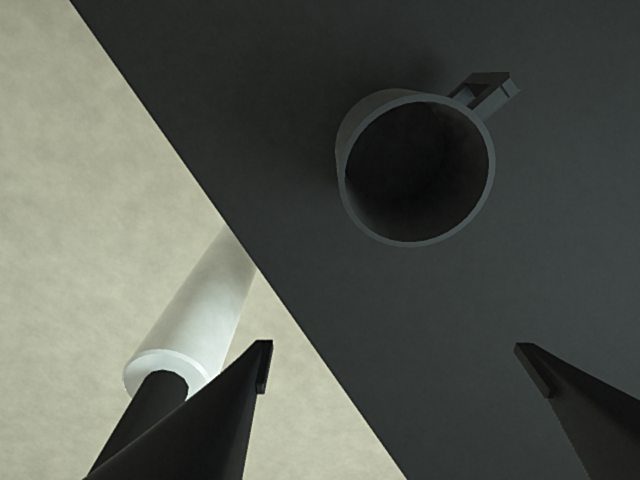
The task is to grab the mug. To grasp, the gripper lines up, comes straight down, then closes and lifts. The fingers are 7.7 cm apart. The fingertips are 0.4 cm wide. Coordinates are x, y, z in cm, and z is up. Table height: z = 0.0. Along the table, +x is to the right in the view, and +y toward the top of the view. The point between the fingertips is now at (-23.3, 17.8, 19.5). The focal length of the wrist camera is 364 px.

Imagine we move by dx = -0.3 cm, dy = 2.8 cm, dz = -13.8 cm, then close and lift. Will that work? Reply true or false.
true
